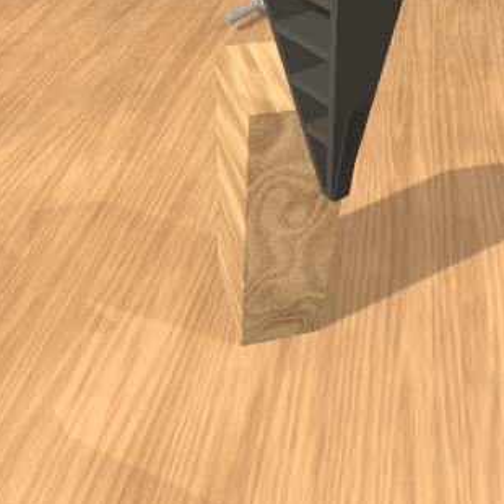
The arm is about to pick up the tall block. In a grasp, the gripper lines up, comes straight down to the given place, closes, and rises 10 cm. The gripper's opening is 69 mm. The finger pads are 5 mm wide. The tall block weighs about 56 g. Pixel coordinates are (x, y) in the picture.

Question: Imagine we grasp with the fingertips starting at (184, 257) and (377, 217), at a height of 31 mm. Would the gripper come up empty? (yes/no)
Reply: no
